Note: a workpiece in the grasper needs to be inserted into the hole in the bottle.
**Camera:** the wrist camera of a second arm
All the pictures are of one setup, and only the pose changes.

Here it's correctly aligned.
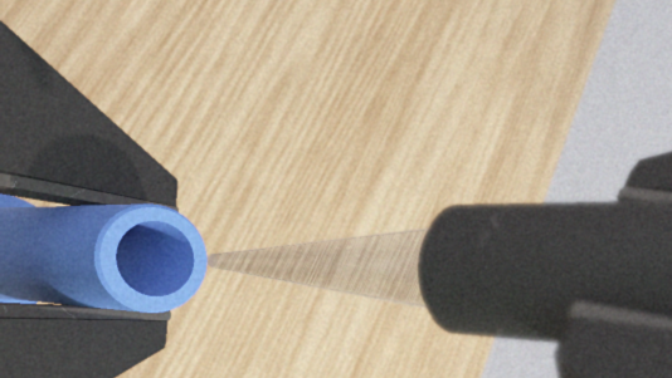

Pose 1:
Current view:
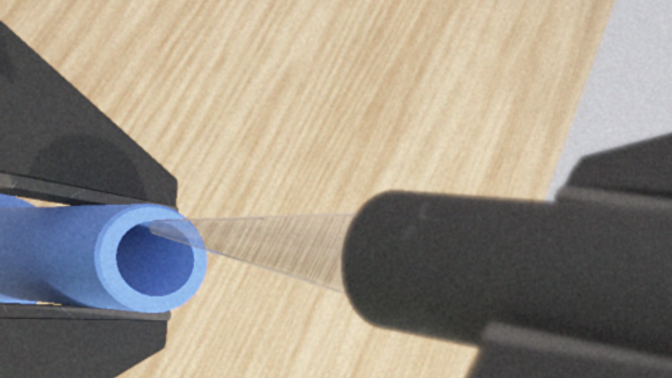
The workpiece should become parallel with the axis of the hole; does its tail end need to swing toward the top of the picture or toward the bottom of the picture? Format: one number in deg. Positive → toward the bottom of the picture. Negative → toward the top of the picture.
-5

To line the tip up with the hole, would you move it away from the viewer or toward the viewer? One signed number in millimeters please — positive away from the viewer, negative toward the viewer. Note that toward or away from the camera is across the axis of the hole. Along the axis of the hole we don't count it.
+4.8

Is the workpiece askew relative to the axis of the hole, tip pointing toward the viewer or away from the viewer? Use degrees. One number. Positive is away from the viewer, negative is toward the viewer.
+2

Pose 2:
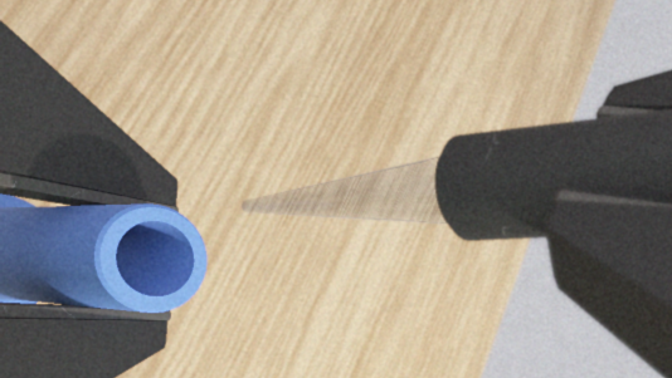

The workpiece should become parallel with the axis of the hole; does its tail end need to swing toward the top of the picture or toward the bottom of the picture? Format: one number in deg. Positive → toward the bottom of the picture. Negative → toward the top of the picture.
+3

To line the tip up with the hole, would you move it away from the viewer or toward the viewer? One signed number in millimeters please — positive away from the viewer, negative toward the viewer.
-10.8

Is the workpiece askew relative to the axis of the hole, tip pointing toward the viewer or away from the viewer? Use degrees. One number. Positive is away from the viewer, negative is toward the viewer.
-3

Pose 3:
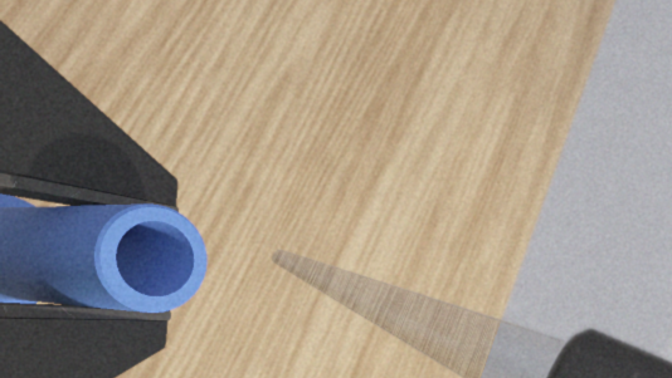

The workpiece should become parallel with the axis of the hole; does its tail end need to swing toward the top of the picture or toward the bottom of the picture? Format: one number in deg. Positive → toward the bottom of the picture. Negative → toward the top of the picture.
-19

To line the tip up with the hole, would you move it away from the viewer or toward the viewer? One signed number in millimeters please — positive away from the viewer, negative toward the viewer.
+1.1

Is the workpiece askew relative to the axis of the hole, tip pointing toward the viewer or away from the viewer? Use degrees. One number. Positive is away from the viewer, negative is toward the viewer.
-8

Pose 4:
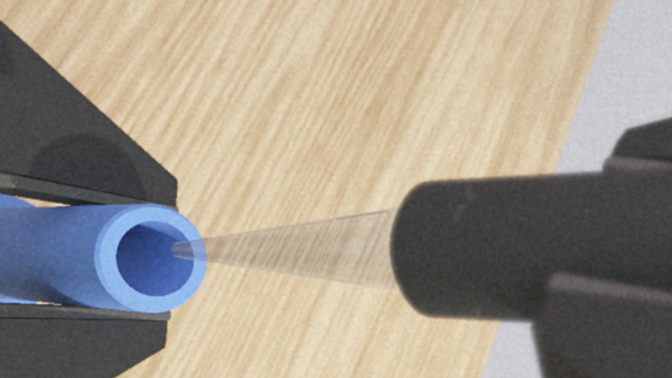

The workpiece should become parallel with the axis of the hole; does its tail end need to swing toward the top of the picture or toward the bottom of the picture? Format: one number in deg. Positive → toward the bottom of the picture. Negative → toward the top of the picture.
+1

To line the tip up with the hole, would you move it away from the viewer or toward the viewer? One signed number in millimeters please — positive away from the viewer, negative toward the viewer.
+4.0

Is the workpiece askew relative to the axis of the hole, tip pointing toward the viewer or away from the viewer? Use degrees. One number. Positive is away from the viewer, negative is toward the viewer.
-1

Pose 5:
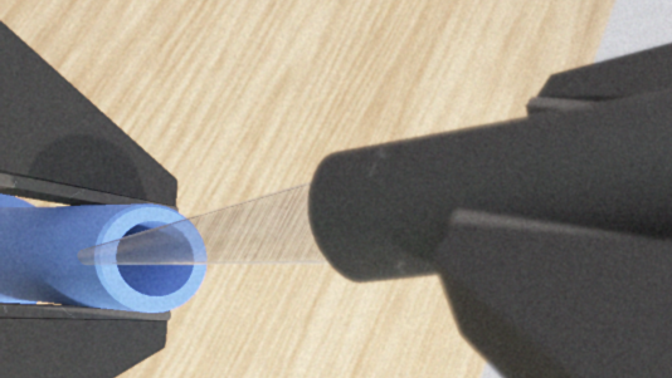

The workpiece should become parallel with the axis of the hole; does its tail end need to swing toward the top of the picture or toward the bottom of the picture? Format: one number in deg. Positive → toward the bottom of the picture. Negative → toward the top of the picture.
+7

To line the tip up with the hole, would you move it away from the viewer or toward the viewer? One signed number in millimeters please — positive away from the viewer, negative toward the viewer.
+9.4

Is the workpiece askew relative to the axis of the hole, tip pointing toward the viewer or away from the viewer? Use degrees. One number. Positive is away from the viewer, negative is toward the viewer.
-8

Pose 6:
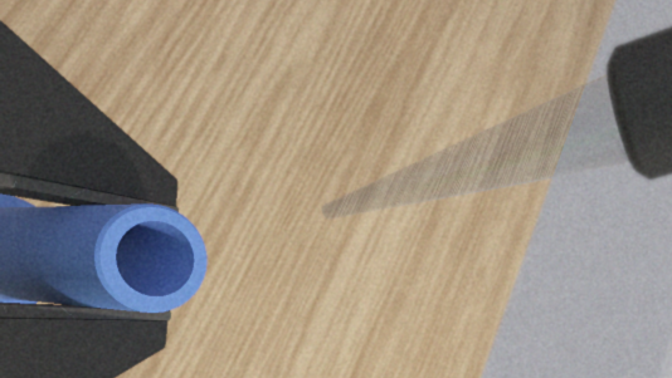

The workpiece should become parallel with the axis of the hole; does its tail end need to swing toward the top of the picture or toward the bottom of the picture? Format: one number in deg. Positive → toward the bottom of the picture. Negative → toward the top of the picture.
+14

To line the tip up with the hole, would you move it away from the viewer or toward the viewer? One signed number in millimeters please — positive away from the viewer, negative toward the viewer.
-2.3

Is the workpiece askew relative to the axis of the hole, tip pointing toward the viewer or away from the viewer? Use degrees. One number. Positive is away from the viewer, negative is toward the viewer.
-8

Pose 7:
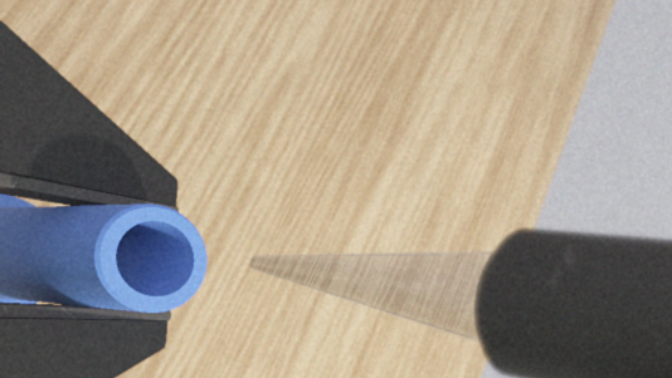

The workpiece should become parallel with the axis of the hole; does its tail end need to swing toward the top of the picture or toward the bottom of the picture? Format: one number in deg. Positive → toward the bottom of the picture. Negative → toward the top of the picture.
-4

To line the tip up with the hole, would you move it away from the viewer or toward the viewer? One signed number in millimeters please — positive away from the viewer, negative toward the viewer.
+1.5

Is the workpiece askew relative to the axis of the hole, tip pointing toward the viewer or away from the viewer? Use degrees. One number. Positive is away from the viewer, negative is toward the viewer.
+4
